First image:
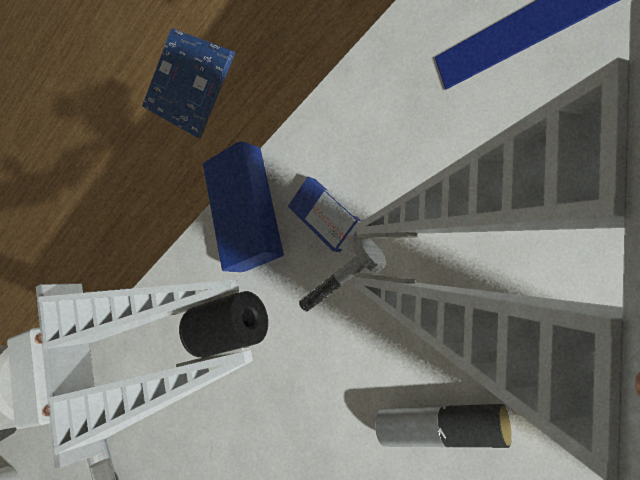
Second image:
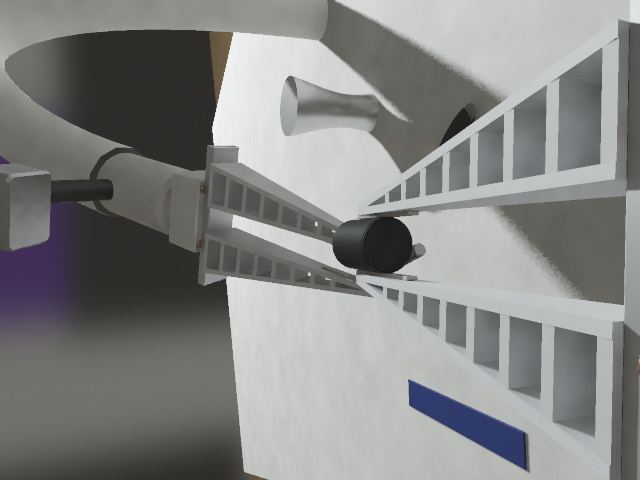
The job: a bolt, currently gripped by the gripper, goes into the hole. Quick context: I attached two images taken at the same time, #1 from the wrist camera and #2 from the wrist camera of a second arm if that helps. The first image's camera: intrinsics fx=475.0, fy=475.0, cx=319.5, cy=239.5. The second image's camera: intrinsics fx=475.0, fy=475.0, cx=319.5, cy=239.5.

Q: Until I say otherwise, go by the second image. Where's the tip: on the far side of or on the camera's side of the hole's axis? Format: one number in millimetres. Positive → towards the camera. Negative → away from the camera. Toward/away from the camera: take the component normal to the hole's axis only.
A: -31.8
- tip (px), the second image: (420, 249)
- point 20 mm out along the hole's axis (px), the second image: (335, 243)
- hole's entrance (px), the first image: (250, 317)
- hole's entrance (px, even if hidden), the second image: (354, 244)
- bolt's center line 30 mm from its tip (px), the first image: (356, 265)
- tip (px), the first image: (303, 306)
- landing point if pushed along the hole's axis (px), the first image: (300, 307)
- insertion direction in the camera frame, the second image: [0.36, 0.00, -0.93]
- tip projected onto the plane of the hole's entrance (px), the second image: (422, 249)
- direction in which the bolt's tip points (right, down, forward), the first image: [-0.69, 0.59, 0.42]
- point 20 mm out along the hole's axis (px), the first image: (293, 305)
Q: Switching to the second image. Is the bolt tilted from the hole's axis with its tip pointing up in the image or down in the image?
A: up
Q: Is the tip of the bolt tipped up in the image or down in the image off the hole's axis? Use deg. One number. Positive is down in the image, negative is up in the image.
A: -19
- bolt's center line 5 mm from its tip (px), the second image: (414, 252)
